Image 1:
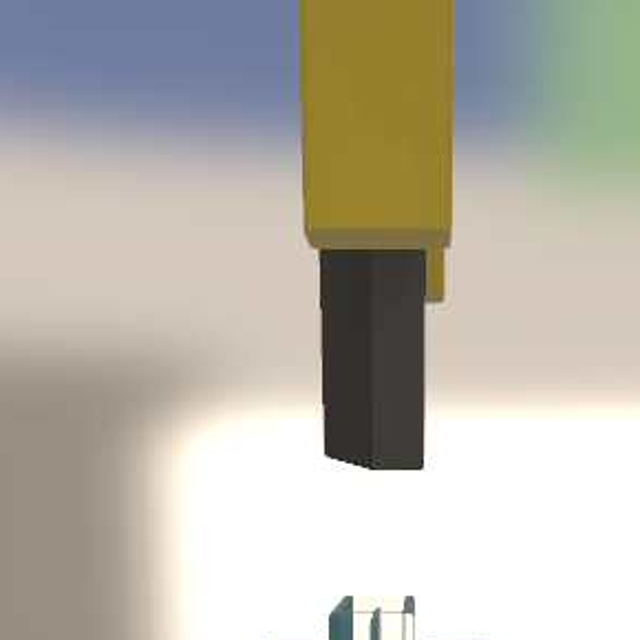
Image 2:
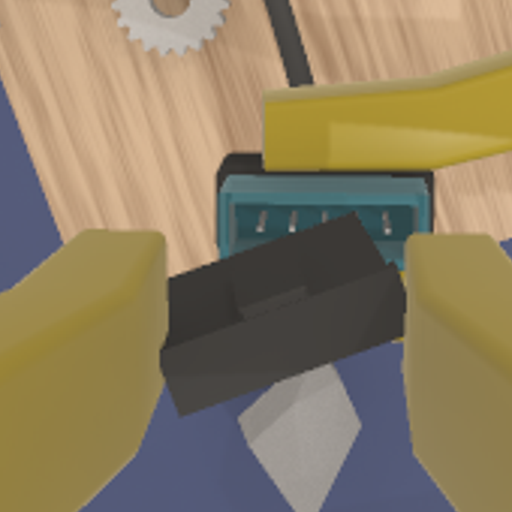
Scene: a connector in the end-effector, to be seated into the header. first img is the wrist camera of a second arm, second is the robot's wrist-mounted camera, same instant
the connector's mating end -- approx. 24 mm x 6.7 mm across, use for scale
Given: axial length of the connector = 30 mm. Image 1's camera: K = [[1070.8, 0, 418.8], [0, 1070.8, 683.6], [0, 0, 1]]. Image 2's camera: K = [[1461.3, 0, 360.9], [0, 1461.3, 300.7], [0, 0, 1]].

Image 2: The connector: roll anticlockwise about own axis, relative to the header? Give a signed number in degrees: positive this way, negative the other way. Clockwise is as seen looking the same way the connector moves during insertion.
19.4
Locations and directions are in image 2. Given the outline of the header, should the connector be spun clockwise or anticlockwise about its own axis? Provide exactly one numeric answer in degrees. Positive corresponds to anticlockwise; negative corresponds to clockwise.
-19.4
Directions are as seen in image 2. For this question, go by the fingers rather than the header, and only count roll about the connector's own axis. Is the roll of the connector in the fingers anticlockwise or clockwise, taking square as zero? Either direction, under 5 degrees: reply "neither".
Anticlockwise
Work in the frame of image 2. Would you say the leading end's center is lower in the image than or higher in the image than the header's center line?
Lower
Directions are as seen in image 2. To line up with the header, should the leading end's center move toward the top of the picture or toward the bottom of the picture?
Up
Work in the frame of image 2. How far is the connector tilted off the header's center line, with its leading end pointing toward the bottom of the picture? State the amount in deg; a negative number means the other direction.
0.0
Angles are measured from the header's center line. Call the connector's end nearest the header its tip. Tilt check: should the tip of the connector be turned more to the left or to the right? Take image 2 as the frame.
right
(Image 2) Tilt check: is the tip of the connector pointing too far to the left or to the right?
left
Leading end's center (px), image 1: [371, 463]
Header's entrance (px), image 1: [375, 603]
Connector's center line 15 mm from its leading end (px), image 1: [369, 345]
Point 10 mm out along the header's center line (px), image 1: [374, 525]
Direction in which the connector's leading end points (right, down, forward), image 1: [0.00, 0.96, 0.28]
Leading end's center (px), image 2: [268, 270]
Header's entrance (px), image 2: [323, 232]
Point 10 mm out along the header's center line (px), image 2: [322, 249]
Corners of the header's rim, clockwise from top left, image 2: [228, 203], [418, 205], [417, 261], [229, 259]
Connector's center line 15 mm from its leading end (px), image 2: [277, 303]
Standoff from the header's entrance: 18.1 mm
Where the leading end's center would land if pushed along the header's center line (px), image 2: [275, 237]
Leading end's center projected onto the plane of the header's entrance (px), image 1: [372, 599]
